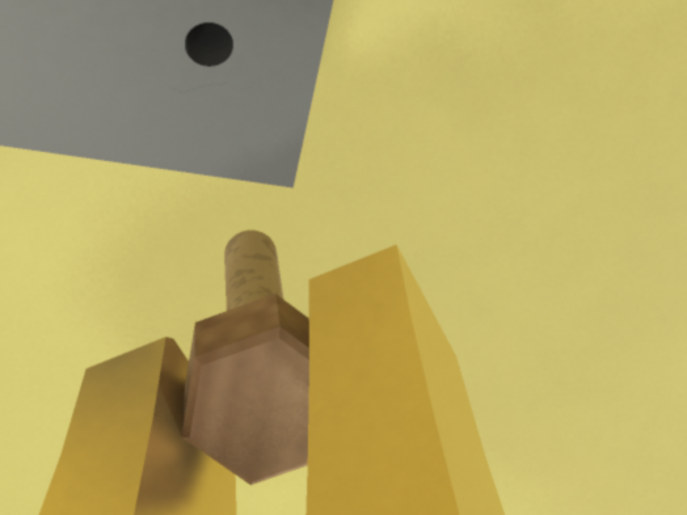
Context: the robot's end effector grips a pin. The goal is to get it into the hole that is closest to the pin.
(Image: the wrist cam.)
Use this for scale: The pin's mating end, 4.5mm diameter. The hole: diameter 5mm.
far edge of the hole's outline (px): (208, 66)

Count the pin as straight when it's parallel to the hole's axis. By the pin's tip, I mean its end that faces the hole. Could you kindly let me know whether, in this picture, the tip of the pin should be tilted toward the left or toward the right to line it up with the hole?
The tip should be tilted toward the right.

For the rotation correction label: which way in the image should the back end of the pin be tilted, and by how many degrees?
Left, 2°
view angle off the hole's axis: 25°
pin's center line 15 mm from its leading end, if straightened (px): (249, 363)
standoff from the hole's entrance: 28.0 mm

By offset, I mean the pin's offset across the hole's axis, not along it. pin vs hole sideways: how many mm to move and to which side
4.6 mm, left

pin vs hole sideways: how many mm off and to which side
4.6 mm, right

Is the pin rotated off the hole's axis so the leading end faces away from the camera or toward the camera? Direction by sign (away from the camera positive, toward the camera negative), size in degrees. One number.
+13

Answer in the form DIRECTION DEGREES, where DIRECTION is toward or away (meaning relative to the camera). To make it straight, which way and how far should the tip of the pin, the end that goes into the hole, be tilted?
toward 13
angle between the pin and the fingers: 13°

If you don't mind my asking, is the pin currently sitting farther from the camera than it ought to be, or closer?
farther
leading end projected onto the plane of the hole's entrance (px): (251, 100)
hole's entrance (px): (209, 44)
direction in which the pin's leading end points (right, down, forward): [-0.02, -0.31, 0.95]
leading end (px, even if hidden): (250, 251)
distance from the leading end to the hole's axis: 7.7 mm
